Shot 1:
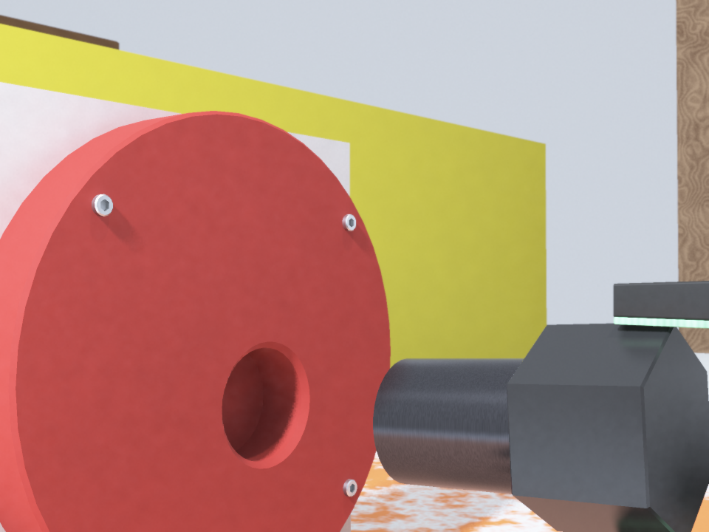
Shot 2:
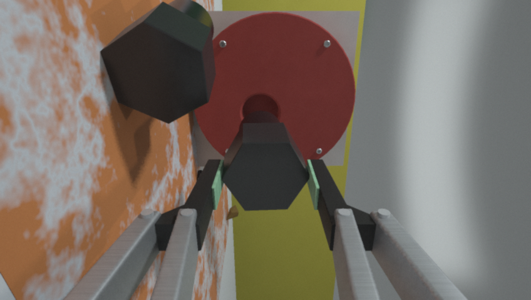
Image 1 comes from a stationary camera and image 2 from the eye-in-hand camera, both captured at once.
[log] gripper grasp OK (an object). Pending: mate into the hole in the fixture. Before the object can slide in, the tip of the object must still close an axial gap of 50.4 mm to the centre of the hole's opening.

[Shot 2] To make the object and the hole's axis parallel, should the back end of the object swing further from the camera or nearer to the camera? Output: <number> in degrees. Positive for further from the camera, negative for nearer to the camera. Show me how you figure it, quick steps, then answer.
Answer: Tip at (260,131)
50 mm back along its center line: (264,162)
If it were straight, that would be at (260,160)
The difference has a component of 2.2 px further from the camera
At about 1.56 px/mm, that's 2.2 / 1.56 = 1.4 mm
Its back end leans asin(1.4 / 50) = 2° that way, so its tip points nearer to the camera
=> -2
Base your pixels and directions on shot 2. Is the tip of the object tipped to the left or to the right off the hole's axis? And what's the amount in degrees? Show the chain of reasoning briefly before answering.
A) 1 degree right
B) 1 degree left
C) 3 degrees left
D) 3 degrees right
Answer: Tip at (260,131)
50 mm back along its center line: (264,162)
If it were straight, that would be at (260,160)
The difference has a component of 4.0 px to the right
At about 1.72 px/mm, that's 4.0 / 1.72 = 2.3 mm
Its back end leans asin(2.3 / 50) = 3° that way, so its tip points to the left
=> C
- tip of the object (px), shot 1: (409,420)
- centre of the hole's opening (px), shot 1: (267,404)
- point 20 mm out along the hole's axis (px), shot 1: (320,410)
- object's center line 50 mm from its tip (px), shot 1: (595,429)
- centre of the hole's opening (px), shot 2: (260,113)
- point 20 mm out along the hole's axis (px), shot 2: (260,119)
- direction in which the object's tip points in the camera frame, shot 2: [-0.06, -0.41, 0.91]
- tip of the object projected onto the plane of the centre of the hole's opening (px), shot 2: (260,112)
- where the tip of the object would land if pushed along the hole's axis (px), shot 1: (267,404)
